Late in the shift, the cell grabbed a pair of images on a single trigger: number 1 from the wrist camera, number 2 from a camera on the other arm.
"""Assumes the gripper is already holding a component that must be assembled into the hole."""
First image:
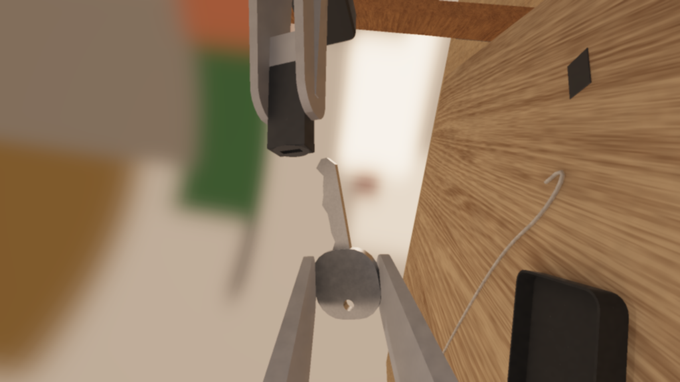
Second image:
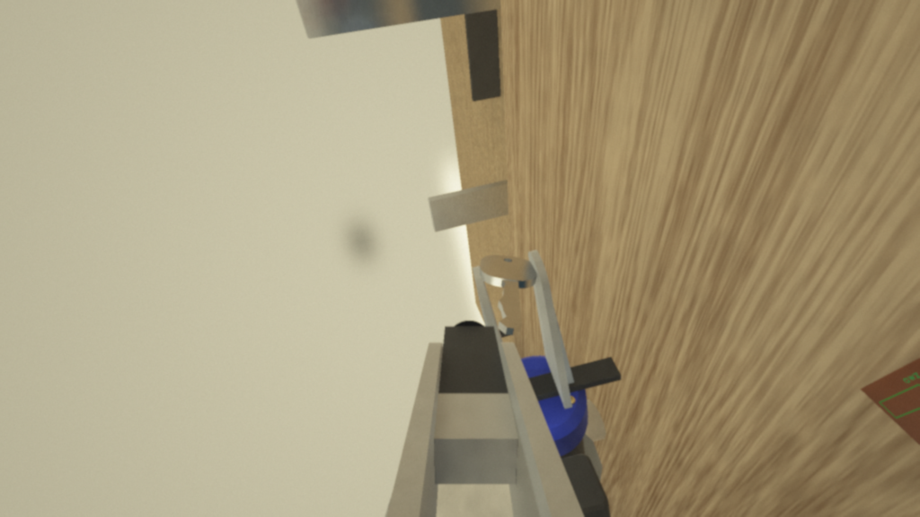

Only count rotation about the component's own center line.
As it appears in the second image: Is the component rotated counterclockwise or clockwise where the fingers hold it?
clockwise

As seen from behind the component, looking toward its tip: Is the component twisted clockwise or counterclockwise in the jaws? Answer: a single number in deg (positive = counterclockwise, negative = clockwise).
21

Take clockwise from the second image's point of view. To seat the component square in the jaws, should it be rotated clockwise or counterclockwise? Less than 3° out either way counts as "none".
counterclockwise
